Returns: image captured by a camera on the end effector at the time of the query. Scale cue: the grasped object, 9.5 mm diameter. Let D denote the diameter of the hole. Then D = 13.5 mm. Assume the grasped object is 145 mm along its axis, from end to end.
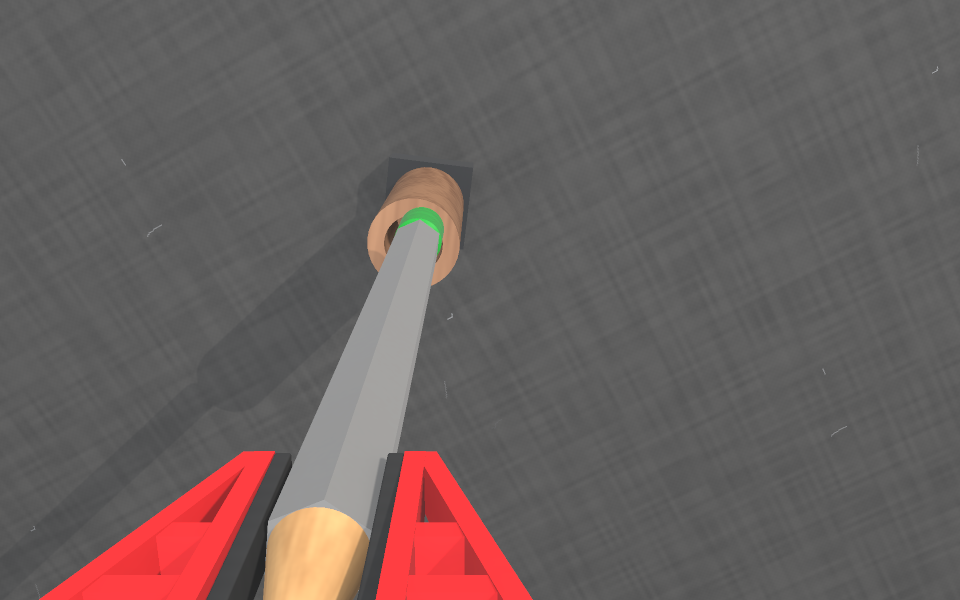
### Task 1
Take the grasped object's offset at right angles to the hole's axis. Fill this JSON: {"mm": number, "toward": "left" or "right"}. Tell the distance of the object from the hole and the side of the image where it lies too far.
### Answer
{"mm": 3, "toward": "right"}
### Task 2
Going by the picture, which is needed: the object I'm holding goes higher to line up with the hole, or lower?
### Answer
lower
